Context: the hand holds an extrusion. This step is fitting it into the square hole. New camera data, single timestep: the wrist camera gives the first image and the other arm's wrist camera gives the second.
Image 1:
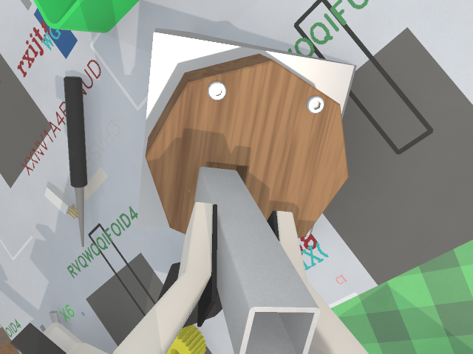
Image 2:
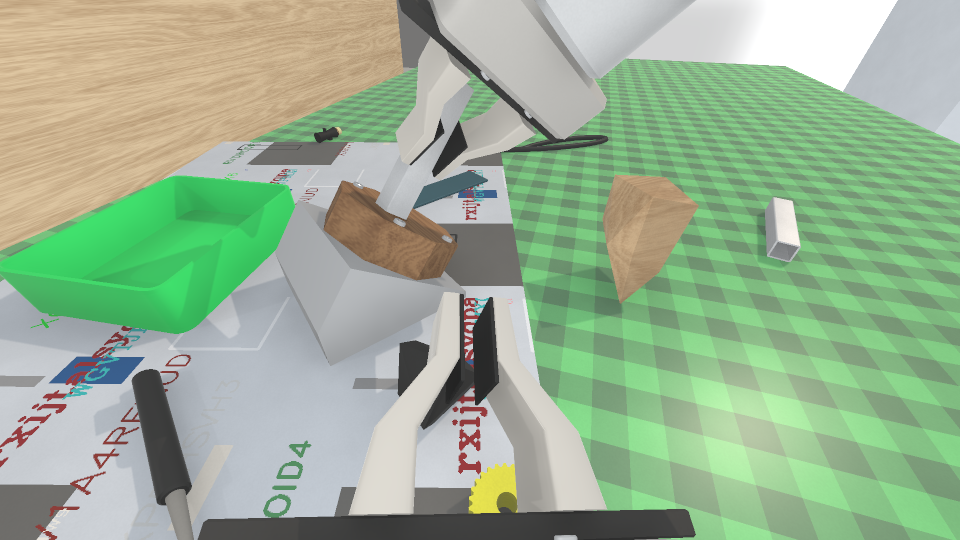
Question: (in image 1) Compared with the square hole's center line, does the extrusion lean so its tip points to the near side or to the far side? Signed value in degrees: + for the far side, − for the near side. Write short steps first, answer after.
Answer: If it were straight, the extrusion would be seen about 25° from end-on
It's seen about 24° from end-on
Its tail end leans 25 - 24 = 1° to the near side, so its tip points to the far side
Answer: 1

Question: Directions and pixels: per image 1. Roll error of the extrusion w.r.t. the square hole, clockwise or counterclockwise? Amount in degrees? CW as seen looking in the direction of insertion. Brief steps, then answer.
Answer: Across its tip, its midline runs from (196, 184) to (234, 188)
Matched to the square hole, that would run from (196, 185) to (234, 187)
So it's rolled about 1° clockwise
Answer: clockwise, 1°

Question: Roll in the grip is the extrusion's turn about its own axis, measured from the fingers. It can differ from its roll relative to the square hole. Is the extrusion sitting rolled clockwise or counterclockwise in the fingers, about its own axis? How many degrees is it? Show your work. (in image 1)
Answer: Across its tip, its midline runs from (196, 184) to (234, 188)
Square in the fingers, that would run from (196, 184) to (234, 188)
So it's rolled about 0°
Answer: 0°

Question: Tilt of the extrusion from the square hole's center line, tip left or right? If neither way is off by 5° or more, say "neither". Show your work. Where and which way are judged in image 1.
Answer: Tip at (215, 186)
50 mm back along its center line: (244, 255)
If it were straight, that would be at (236, 260)
The difference has a component of 8.8 px right
At about 3.65 px/mm, that's 8.8 / 3.65 = 2.4 mm
Its tail end leans asin(2.4 / 50) = 3° that way, so its tip points left
Answer: neither

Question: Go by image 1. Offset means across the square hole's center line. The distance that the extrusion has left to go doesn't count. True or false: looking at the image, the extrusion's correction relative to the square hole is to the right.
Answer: True

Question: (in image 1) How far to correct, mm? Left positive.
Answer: -3.7 mm
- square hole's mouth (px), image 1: (224, 183)
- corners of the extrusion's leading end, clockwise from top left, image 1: (199, 166), (237, 170), (231, 205), (194, 202)
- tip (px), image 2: (390, 211)
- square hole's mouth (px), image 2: (394, 213)
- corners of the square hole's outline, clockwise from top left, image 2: (377, 203), (398, 211), (410, 222), (389, 214)
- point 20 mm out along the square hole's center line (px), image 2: (409, 183)
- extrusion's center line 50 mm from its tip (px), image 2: (431, 133)
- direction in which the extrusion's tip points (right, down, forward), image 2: [-0.49, 0.86, 0.16]
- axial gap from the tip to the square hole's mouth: 0.7 mm
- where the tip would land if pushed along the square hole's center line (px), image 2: (390, 212)
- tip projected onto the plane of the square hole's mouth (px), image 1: (215, 185)

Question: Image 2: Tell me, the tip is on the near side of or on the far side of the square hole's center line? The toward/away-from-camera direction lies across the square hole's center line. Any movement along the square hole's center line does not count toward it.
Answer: near side
